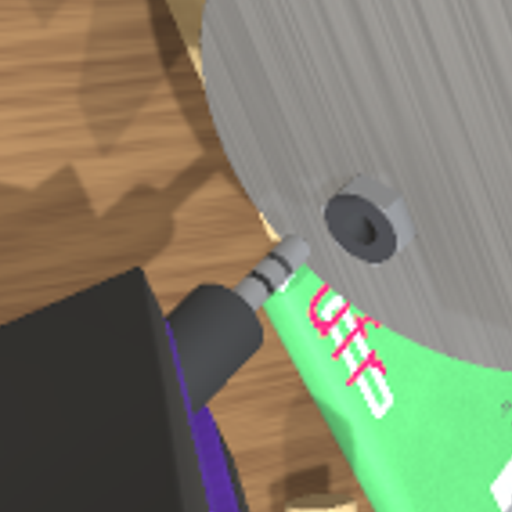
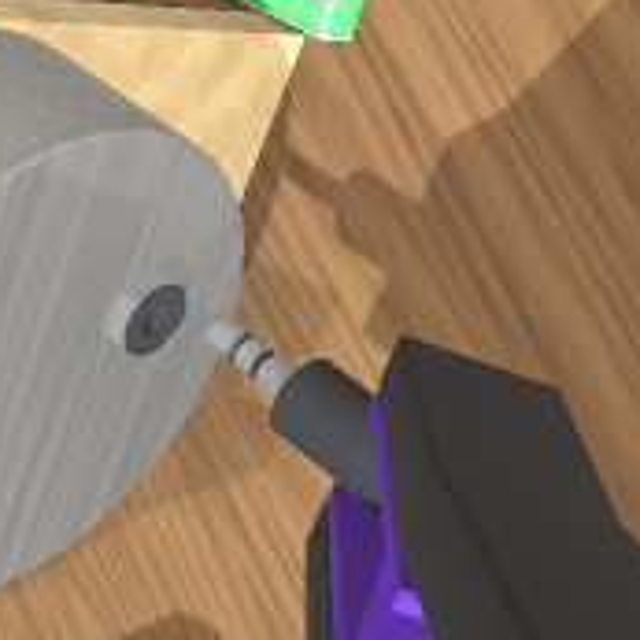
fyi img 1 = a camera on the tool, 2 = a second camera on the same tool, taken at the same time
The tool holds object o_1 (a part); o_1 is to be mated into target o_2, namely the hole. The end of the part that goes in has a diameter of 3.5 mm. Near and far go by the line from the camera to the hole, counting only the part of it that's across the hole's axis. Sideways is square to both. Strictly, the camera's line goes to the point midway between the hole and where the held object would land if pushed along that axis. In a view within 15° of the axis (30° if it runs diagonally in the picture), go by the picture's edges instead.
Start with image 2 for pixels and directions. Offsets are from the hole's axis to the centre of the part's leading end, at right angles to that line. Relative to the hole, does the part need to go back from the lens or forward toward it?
Forward toward the lens, 5.5 mm.
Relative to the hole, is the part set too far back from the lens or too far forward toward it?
Too far back from the lens, 5.5 mm.
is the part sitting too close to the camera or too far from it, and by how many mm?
too far from the camera, 5.5 mm
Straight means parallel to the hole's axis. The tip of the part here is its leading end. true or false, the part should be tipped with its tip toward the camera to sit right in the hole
true
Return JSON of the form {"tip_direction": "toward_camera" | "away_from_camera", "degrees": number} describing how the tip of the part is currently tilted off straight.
{"tip_direction": "away_from_camera", "degrees": 2}
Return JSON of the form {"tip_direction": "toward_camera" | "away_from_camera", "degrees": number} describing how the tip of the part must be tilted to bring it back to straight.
{"tip_direction": "toward_camera", "degrees": 2}
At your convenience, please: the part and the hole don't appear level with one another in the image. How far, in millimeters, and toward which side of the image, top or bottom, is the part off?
Toward the top, 3.2 mm
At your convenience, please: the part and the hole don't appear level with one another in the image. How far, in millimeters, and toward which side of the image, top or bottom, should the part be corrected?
Toward the bottom, 3.2 mm
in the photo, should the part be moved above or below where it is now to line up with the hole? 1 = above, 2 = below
2
